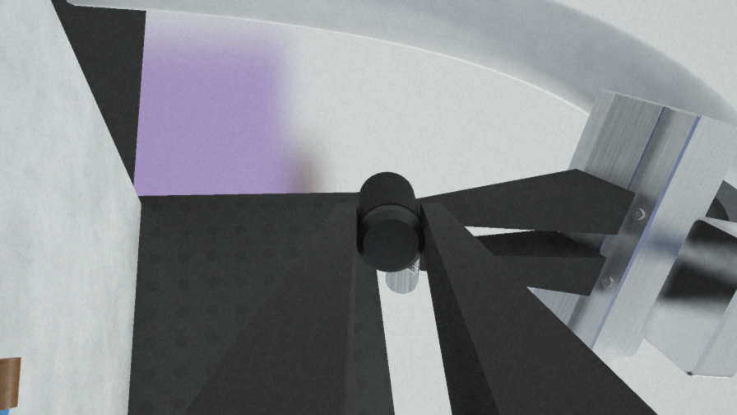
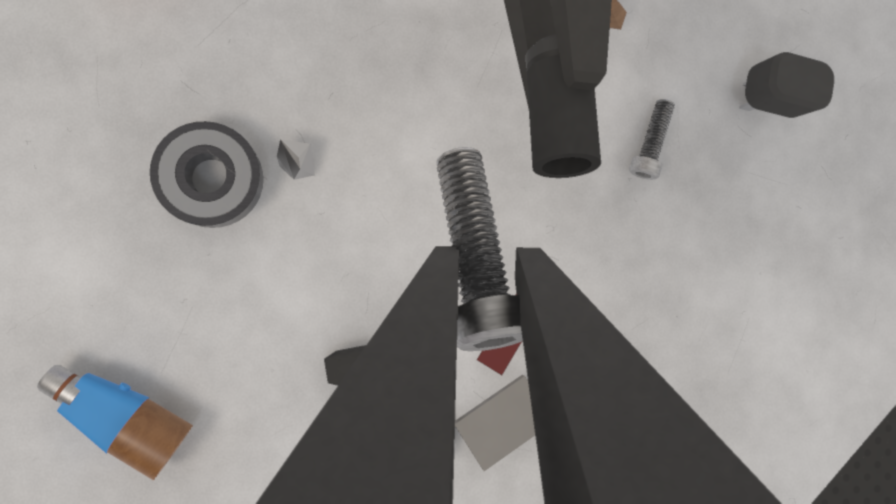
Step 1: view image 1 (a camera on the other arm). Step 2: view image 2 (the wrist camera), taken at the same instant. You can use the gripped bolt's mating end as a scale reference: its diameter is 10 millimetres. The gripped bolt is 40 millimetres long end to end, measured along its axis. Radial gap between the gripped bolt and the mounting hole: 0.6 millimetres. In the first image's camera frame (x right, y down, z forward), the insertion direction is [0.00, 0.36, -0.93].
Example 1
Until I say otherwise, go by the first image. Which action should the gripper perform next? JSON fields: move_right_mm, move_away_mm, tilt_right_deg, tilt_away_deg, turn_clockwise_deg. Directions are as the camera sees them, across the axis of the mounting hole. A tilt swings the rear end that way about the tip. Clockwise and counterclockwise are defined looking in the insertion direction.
{"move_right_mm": -1.7, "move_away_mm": -27.2, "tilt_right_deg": -8, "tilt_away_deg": 6, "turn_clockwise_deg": 0}
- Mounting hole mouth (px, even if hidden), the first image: [386, 198]
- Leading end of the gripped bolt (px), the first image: [401, 281]
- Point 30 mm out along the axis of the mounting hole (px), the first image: [383, 167]
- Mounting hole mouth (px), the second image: [566, 166]
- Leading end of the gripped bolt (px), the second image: [458, 157]
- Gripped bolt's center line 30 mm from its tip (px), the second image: [485, 294]
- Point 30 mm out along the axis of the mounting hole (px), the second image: [576, 296]
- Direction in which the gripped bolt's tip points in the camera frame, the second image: [-0.17, -0.93, 0.32]
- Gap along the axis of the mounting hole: 2 mm
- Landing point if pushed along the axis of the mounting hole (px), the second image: [458, 149]
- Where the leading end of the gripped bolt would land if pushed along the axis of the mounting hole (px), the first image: [401, 284]
